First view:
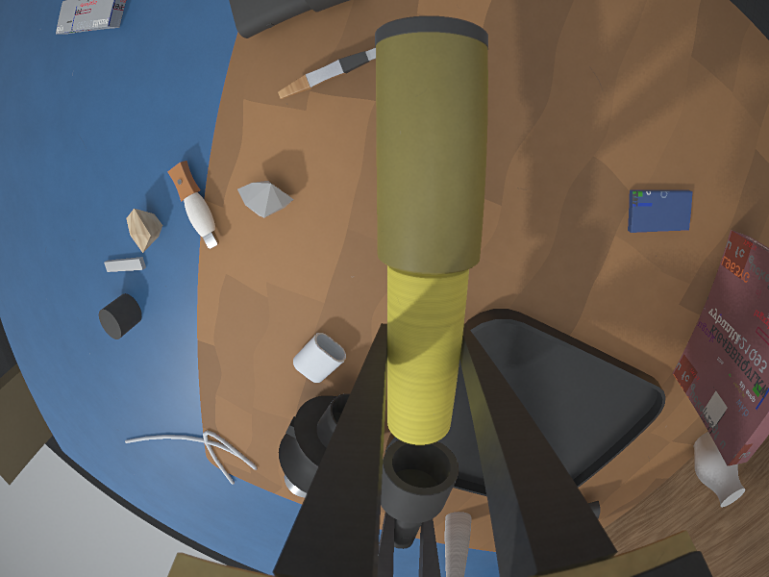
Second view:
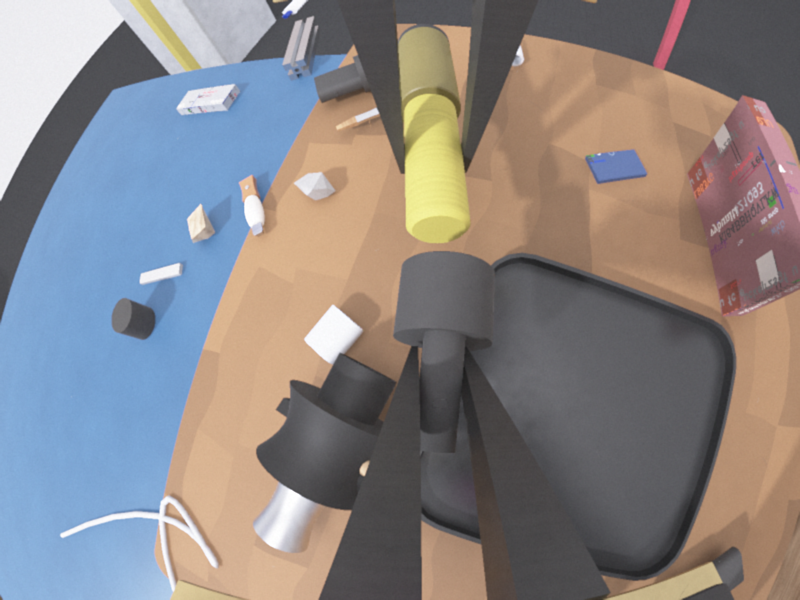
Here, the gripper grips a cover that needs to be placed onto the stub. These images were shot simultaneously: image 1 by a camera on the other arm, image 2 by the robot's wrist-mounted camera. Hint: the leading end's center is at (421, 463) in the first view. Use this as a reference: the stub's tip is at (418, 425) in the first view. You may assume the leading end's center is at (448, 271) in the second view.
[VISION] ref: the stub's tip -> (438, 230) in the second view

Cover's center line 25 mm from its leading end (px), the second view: (442, 344)
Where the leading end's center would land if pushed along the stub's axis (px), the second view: (444, 223)
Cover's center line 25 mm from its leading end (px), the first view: (411, 495)
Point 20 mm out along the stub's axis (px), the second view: (441, 280)

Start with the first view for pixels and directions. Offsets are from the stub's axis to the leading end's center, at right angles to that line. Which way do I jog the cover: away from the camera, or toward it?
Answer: away

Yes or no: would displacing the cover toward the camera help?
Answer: No

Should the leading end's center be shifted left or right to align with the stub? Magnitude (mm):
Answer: 2 mm left

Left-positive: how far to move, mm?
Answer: 2 mm

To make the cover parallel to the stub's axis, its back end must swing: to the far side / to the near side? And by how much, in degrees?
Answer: 0°
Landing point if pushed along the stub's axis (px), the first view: (424, 433)

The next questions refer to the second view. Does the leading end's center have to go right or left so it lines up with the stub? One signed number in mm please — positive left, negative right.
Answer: 2
